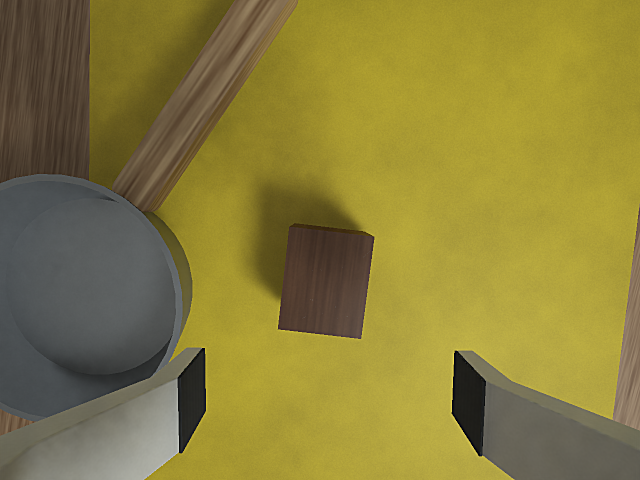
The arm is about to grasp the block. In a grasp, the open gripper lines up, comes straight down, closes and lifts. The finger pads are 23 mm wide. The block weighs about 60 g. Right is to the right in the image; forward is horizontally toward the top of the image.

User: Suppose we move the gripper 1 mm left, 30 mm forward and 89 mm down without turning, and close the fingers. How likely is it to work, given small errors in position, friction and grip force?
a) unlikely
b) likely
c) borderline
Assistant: b

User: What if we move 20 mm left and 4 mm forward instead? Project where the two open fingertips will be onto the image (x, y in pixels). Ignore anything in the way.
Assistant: (148, 369) and (396, 372)

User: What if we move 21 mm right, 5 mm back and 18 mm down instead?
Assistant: (273, 370) and (489, 372)
